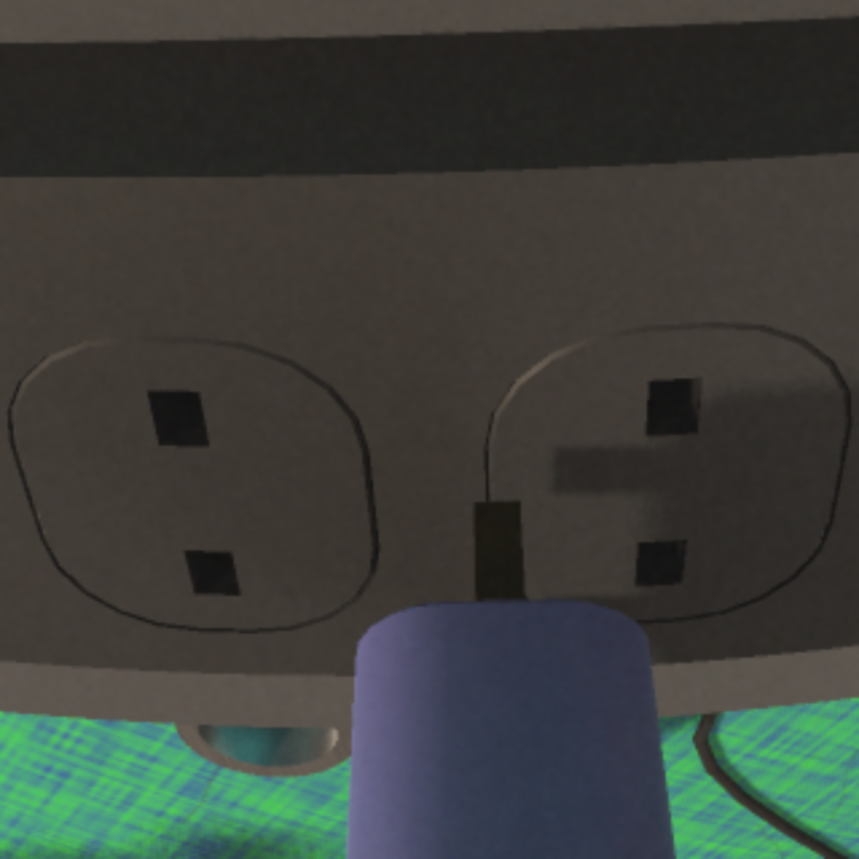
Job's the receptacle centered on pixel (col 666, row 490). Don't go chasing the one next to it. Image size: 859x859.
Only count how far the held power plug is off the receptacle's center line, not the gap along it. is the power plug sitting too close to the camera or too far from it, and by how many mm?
too far from the camera, 5.7 mm

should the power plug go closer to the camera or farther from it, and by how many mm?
closer to the camera, 5.7 mm

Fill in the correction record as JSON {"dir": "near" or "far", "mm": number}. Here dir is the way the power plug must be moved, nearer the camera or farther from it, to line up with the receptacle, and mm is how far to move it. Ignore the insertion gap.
{"dir": "near", "mm": 5.7}

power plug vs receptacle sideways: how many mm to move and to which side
16.9 mm, right

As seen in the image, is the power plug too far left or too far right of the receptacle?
Too far left

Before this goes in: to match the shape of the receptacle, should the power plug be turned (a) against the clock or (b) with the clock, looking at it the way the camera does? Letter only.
a

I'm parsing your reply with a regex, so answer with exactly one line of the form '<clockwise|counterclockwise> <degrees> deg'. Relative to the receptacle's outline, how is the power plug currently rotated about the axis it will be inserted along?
clockwise 2 deg

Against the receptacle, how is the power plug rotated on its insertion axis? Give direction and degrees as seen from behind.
Clockwise 2°
